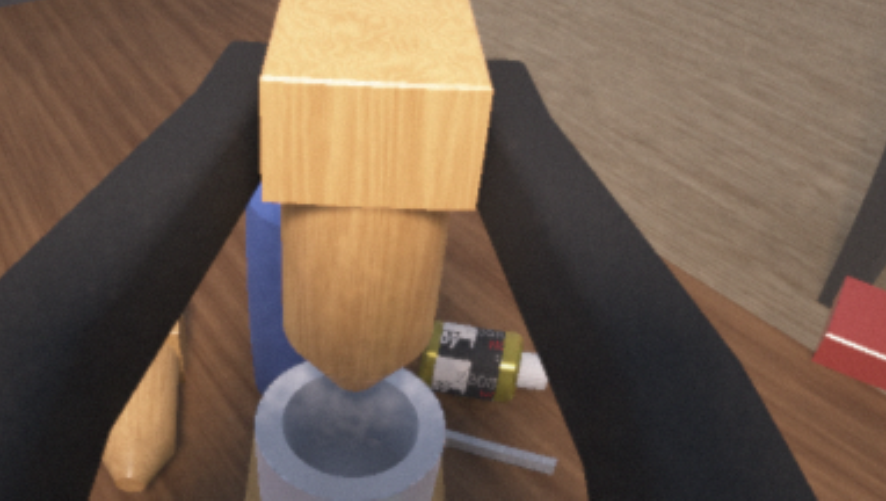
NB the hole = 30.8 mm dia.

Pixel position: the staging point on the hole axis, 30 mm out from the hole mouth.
(356, 339)

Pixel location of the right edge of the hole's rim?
(418, 426)

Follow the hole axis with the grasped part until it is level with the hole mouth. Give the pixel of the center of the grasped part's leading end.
(351, 420)

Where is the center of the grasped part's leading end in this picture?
(354, 373)

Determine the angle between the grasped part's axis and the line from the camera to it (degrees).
39 deg

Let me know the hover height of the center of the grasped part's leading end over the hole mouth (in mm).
18 mm

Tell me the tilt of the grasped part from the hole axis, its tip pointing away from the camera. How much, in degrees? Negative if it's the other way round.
0

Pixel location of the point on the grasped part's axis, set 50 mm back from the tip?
(366, 194)

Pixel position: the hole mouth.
(350, 422)

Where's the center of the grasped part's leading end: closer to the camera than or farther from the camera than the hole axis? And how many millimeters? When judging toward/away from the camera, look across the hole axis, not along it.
farther, 1 mm

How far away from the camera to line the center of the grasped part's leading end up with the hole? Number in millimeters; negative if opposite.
-1

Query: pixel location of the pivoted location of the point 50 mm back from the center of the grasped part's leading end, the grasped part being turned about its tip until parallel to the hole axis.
(367, 195)

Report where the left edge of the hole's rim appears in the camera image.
(282, 416)

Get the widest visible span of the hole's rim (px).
137 px

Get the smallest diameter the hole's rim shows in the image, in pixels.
105 px

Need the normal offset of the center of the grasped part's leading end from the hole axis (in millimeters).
1 mm
